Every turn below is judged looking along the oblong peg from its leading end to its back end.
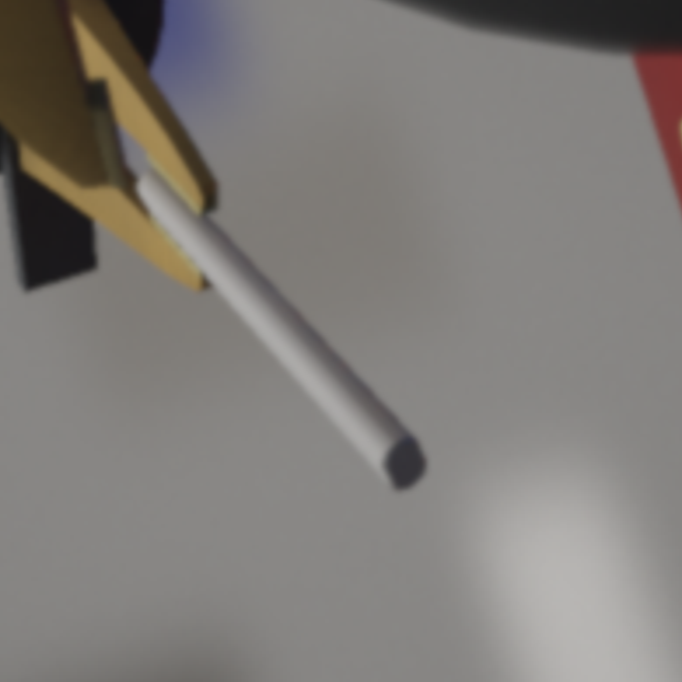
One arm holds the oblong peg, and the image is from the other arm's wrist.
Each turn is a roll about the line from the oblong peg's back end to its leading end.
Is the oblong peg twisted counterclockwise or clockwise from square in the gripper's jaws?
counterclockwise
